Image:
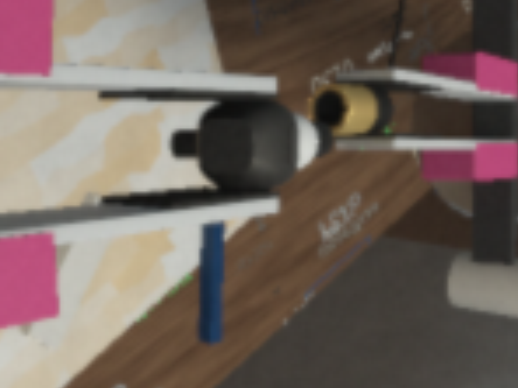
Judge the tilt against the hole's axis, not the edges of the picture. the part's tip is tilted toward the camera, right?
no
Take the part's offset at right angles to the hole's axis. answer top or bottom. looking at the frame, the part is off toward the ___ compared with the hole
bottom
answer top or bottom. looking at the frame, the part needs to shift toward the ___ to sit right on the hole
top
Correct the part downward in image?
No
